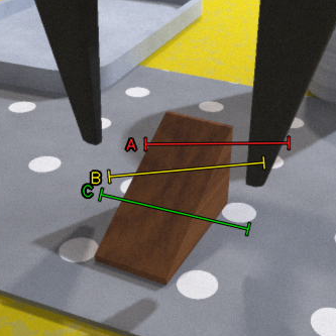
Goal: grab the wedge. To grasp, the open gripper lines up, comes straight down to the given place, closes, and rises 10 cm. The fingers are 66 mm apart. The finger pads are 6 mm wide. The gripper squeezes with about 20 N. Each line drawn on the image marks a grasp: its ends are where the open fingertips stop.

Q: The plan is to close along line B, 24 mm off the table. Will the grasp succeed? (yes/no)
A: no
